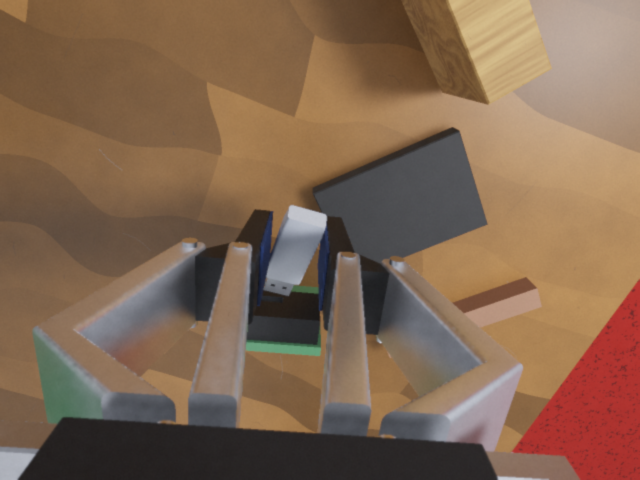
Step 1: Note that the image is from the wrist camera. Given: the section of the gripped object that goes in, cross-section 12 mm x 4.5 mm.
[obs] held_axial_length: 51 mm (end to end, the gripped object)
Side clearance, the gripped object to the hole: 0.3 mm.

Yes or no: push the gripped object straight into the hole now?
No. Swing the gripped object's back end 10° left and 27° farther from the camera, pivoting on its leading end. Shift the gripped object 2.7 mm left and 8.0 mm farther from the camera. Then push it straight in.

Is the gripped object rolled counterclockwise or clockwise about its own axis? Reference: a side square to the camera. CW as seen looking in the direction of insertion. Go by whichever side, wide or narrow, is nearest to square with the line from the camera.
Counterclockwise
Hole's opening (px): (270, 299)
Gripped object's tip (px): (276, 289)
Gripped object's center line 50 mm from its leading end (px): (306, 218)
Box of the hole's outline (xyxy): [256, 295, 283, 302]
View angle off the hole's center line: 58°
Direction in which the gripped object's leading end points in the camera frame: [-0.30, 0.61, 0.73]
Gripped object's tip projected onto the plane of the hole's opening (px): (275, 308)
